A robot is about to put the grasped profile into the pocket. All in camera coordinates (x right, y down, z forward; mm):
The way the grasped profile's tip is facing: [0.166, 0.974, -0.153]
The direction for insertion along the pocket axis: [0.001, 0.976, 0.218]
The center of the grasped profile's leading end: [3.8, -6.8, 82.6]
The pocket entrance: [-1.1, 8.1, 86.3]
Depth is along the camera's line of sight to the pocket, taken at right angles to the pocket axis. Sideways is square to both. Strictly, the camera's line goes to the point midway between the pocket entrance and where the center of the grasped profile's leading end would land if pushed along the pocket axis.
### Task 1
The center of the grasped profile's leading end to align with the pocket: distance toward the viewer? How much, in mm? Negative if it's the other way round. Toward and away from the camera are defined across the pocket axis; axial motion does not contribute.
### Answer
0
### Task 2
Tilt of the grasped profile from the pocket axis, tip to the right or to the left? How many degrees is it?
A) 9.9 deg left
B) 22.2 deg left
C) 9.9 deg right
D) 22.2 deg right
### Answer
C
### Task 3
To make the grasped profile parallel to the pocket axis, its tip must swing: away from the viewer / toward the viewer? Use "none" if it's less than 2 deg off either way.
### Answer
Away
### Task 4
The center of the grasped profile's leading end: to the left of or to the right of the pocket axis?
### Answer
Right
